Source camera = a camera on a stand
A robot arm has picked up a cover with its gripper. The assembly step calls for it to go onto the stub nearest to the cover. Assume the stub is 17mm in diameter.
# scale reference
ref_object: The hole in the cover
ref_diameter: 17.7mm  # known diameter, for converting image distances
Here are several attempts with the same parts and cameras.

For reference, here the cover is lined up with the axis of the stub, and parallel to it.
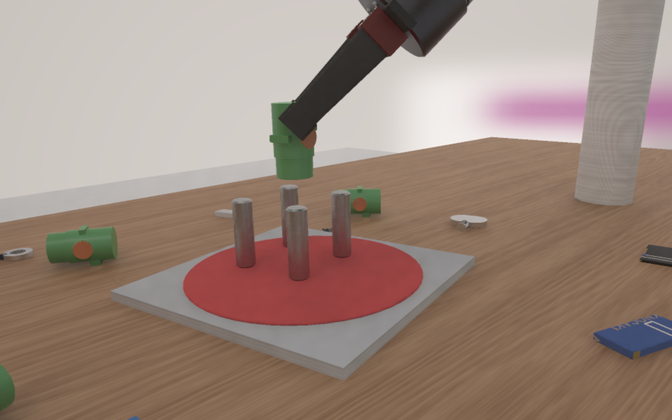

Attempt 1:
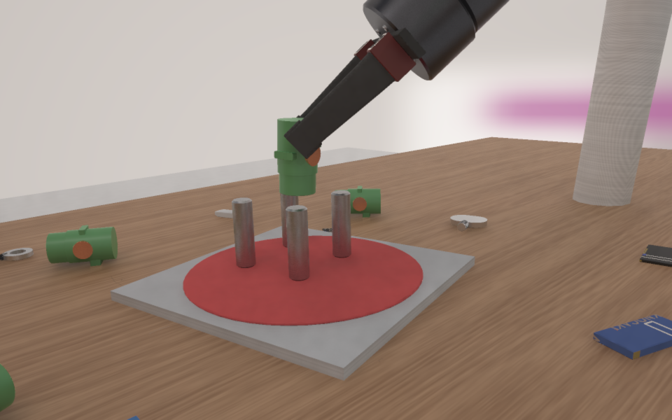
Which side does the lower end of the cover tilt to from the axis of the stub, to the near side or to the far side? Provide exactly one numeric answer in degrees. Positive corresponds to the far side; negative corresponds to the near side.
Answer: 1
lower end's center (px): x=297, y=192
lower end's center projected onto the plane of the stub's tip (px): x=298, y=206

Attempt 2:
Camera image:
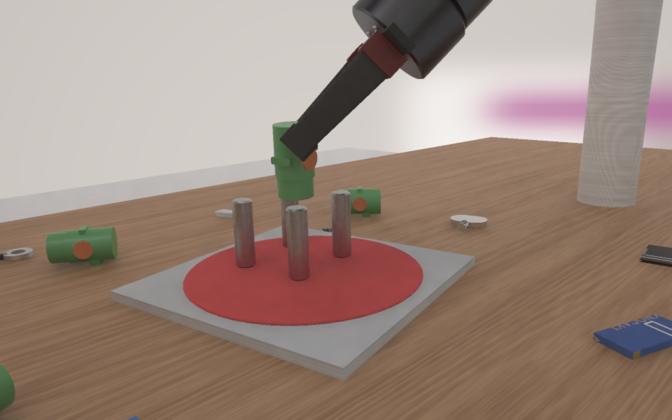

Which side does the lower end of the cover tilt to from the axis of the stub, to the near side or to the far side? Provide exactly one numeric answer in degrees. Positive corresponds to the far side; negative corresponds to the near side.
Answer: 4
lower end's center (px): x=296, y=195
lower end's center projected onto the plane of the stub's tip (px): x=296, y=206

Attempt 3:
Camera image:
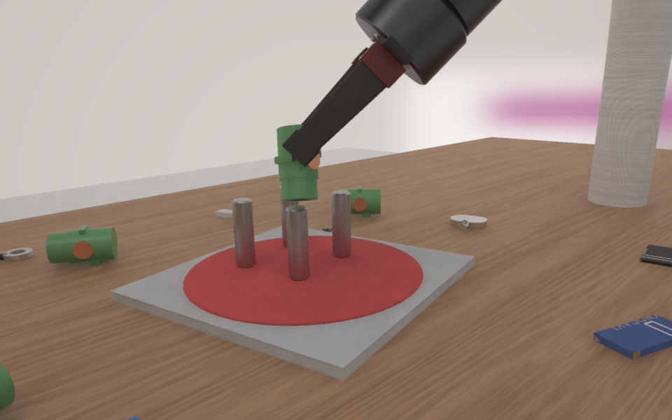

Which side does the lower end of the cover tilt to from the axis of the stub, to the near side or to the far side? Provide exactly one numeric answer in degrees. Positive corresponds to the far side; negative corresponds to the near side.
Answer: -18
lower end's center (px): x=300, y=199
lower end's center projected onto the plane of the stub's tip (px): x=300, y=207

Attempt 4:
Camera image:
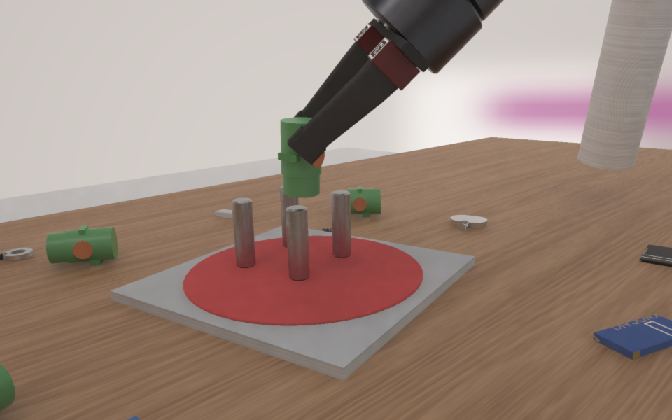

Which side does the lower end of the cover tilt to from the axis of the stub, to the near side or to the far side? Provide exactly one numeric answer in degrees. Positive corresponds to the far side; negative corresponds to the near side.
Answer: 4
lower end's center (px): x=301, y=192
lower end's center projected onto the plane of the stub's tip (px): x=302, y=207

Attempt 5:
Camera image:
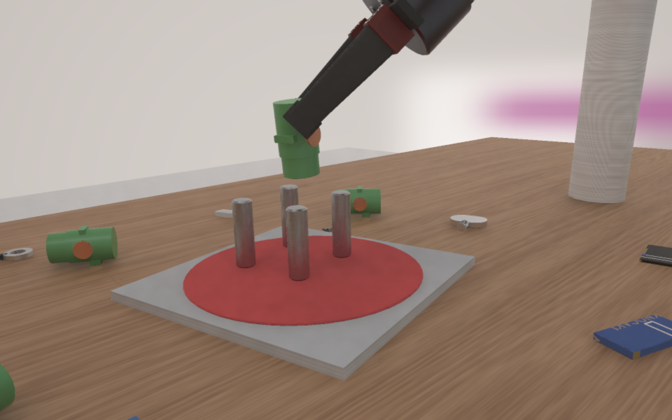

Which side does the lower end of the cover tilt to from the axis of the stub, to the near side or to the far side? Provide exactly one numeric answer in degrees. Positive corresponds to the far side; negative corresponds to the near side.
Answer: 4
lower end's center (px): x=301, y=174
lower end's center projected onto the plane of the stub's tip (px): x=303, y=207

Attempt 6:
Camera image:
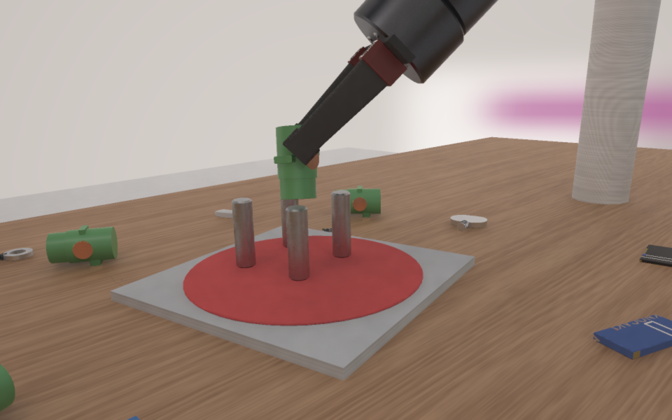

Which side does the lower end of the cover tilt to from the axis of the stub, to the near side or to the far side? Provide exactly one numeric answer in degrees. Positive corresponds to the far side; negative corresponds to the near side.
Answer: -12
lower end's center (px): x=298, y=198
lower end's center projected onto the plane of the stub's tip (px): x=298, y=205

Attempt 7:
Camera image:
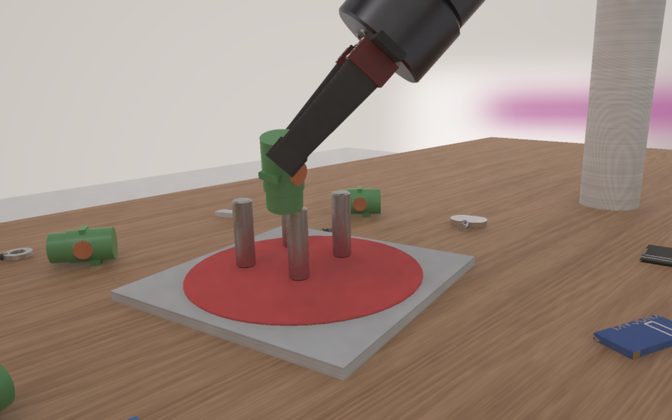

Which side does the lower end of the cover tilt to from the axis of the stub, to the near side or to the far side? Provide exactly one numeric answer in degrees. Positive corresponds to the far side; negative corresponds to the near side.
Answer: 16
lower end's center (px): x=284, y=205
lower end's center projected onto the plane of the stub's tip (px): x=285, y=210
